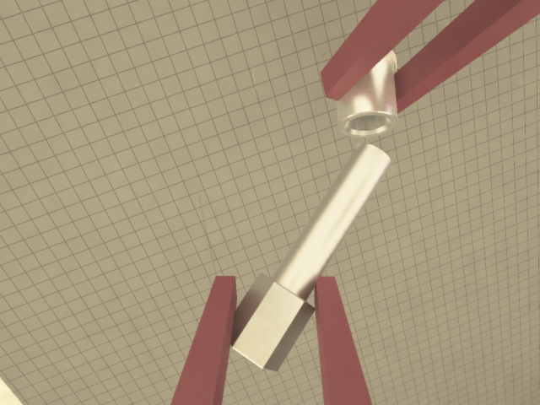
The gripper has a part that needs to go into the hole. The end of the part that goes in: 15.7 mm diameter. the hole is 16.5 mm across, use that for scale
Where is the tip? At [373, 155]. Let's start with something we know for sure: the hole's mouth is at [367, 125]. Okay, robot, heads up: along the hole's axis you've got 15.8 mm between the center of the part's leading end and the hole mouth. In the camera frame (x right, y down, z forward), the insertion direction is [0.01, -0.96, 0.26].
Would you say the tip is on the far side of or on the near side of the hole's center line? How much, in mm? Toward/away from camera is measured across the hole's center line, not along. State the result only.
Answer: near side, 5.3 mm
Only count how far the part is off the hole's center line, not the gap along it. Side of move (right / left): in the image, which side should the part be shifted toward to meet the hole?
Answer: Left
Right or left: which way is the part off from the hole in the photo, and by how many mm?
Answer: Right, 1.8 mm
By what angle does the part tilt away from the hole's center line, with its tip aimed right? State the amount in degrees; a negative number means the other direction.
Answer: +32
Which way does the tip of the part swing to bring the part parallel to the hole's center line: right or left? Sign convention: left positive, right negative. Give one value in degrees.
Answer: +32
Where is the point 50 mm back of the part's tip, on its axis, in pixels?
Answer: [308, 258]
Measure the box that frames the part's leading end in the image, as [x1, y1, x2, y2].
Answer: [356, 142, 391, 166]
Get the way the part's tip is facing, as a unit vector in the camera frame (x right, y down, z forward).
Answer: [0.55, -0.82, 0.18]
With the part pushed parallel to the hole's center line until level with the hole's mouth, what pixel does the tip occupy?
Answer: [371, 119]
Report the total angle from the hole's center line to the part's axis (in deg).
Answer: 33°
